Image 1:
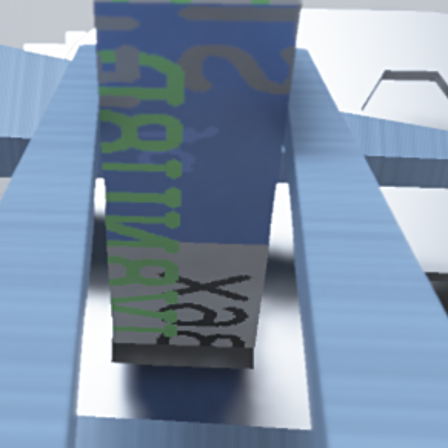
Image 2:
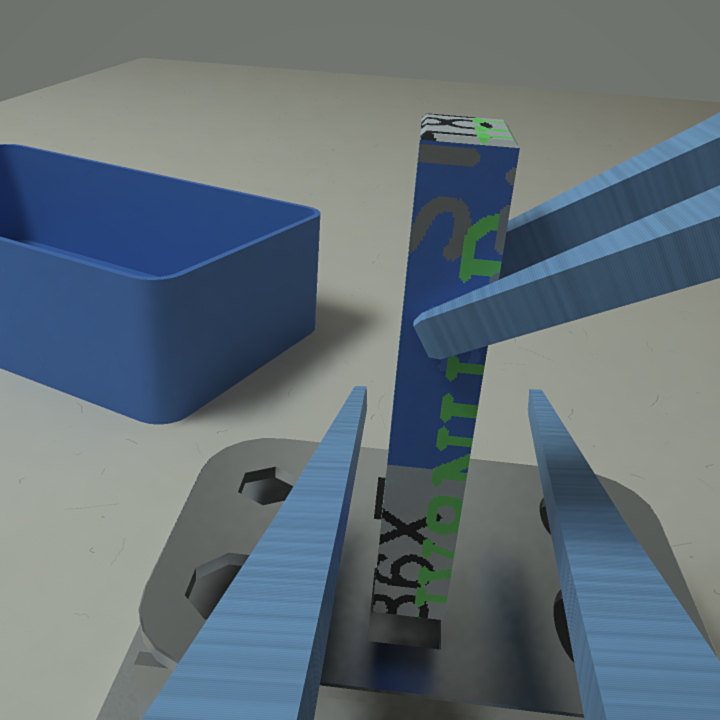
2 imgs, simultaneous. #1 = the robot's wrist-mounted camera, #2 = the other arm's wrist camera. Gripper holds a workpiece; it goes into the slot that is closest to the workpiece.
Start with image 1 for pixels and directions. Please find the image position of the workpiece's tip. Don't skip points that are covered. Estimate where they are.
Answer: [183, 301]
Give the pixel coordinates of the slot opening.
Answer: [182, 318]
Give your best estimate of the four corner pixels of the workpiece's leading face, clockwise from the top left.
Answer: [121, 259], [247, 263], [248, 344], [118, 339]
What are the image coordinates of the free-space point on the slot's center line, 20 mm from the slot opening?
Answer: [184, 260]
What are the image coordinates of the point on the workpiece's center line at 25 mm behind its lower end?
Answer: [186, 223]
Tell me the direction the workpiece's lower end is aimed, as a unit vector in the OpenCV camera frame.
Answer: [0.08, 0.55, 0.83]
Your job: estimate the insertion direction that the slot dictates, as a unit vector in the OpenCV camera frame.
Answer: [0.08, 0.55, 0.83]
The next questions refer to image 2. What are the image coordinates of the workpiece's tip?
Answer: [408, 582]
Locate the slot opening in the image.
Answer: [405, 606]
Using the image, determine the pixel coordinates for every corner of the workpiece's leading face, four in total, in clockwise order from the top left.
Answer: [382, 548], [438, 555], [439, 619], [376, 612]
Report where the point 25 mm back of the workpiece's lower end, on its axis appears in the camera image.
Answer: [422, 478]
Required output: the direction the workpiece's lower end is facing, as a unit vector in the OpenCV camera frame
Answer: [-0.07, 0.89, 0.45]
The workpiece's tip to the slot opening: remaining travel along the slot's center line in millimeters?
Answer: 6.3 mm
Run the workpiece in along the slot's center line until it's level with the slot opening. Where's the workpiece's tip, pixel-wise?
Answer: [405, 605]
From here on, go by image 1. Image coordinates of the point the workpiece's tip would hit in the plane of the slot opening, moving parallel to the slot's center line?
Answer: [183, 318]
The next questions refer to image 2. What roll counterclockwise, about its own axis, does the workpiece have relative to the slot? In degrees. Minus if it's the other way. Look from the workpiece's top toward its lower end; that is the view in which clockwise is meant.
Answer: 0
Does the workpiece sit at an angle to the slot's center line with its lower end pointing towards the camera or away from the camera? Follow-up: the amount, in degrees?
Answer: 0°
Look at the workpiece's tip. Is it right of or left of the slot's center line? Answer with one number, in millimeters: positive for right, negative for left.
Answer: 0.0
